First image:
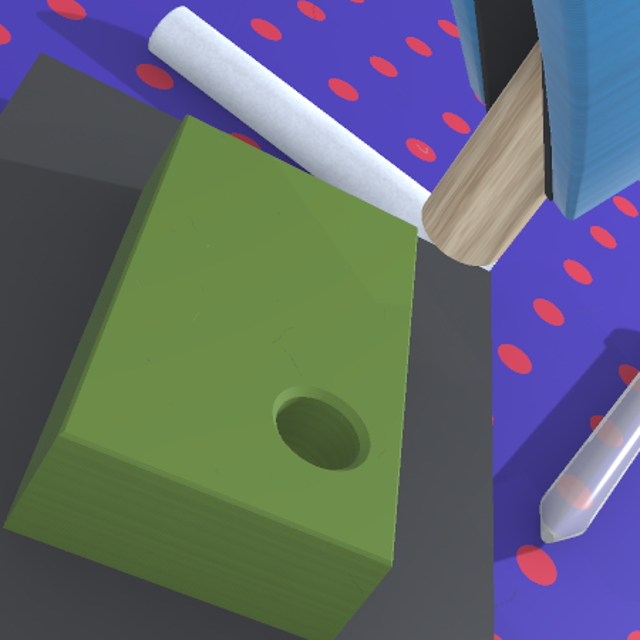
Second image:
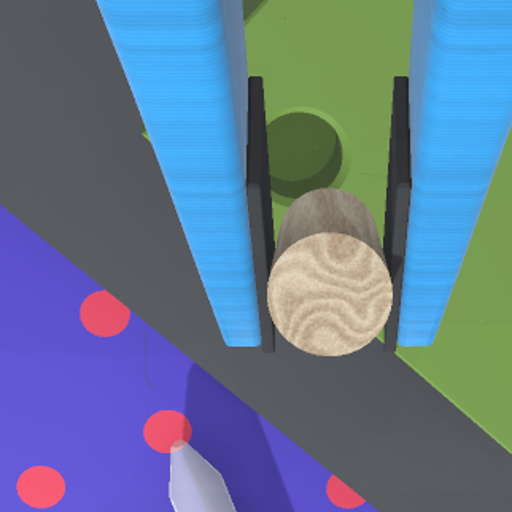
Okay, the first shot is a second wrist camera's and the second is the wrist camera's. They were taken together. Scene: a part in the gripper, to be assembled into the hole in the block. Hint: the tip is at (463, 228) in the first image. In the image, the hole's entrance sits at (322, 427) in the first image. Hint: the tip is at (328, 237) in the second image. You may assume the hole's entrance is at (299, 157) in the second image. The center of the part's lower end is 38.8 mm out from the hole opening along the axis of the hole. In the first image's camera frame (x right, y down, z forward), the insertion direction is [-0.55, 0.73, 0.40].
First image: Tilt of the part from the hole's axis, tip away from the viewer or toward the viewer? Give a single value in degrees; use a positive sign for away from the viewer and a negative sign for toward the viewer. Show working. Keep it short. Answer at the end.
If it were straight, the part would be seen about 61° from end-on
It's seen about 49° from end-on
Its back end leans 61 - 49 = 12° toward the viewer, so its tip points away from the viewer
Final answer: 12
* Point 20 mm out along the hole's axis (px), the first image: (393, 329)
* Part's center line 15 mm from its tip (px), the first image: (520, 152)
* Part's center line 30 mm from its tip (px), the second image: (329, 278)
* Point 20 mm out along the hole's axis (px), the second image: (312, 197)
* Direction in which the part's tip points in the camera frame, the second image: [-0.01, -0.20, 0.98]
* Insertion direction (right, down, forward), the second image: [-0.12, -0.37, 0.92]
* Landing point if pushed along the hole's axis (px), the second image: (299, 154)
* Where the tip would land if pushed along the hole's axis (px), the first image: (319, 428)
